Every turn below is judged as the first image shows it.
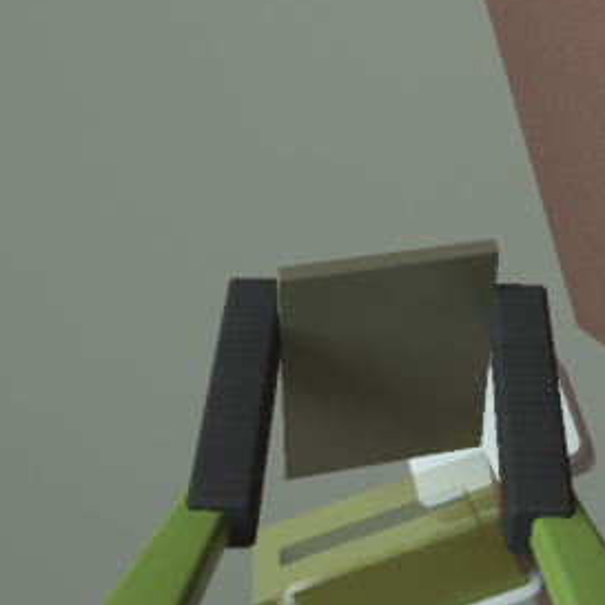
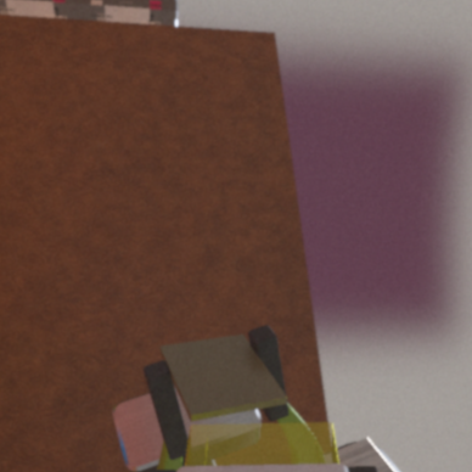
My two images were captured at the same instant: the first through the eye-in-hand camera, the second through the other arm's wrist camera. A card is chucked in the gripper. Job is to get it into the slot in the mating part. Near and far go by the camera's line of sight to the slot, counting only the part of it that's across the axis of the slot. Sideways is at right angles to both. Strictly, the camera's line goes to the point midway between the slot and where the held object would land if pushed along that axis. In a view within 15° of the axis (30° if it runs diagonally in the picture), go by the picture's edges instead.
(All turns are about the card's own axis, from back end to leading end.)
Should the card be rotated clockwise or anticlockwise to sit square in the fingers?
Clockwise
